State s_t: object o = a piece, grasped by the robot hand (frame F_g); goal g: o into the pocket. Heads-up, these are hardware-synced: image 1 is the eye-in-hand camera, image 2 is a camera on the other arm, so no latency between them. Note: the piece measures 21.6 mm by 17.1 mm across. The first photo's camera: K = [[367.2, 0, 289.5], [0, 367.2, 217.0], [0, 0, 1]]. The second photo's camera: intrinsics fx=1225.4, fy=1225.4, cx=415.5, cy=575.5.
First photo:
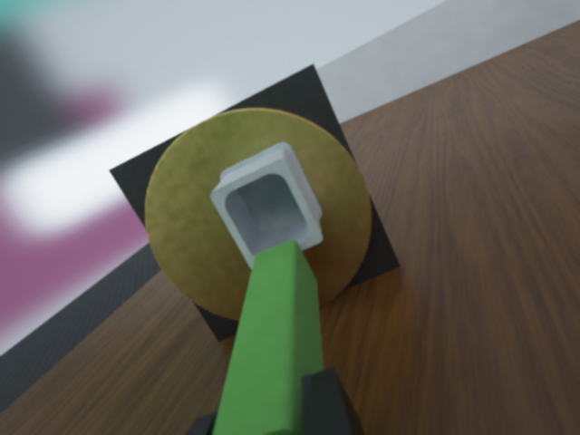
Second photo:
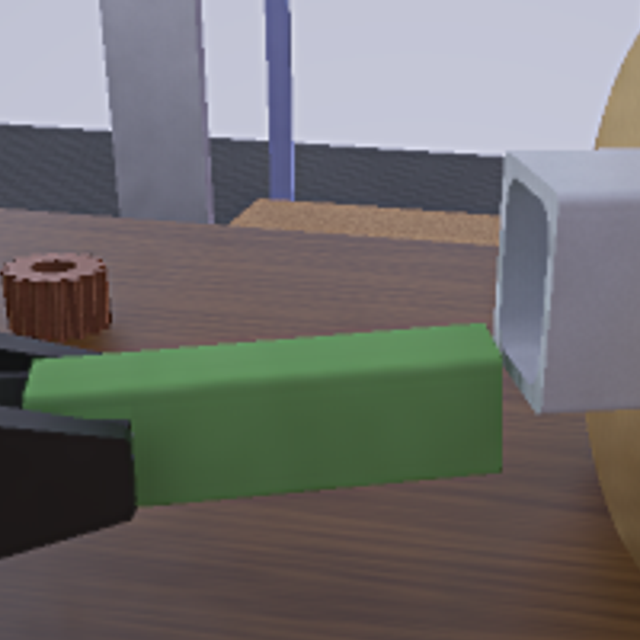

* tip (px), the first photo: (286, 269)
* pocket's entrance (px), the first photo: (267, 217)
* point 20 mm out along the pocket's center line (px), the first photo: (263, 237)
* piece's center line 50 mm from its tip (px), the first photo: (279, 373)
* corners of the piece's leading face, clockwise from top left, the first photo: (253, 255), (295, 237), (318, 284), (278, 299)
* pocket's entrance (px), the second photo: (522, 281)
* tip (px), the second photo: (492, 397)
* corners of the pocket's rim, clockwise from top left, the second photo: (508, 170), (551, 209), (536, 395), (497, 341)
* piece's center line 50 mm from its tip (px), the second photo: (195, 424)
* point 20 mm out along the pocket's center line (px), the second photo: (399, 285)
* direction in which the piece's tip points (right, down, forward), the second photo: [0.99, -0.10, 0.11]
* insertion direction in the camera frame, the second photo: [0.98, -0.08, 0.18]
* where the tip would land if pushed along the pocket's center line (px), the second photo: (510, 396)
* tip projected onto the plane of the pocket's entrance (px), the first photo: (286, 266)
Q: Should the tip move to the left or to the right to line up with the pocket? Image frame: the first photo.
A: left
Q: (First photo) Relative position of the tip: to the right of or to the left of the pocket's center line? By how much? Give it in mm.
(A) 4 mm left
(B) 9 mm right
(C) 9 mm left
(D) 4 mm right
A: B
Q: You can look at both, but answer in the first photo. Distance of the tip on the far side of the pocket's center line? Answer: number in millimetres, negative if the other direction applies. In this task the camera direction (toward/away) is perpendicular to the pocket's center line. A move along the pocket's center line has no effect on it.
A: 19
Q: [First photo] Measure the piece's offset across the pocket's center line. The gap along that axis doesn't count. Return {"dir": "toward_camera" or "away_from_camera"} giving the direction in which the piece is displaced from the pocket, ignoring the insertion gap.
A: {"dir": "away_from_camera"}
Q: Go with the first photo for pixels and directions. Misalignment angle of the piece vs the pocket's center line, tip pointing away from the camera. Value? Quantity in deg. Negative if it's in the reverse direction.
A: -4
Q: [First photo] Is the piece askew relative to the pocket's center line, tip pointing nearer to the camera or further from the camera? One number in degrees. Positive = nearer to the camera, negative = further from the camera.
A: 4
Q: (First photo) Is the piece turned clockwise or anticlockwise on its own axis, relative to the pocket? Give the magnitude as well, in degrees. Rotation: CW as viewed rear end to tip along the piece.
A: clockwise, 1°
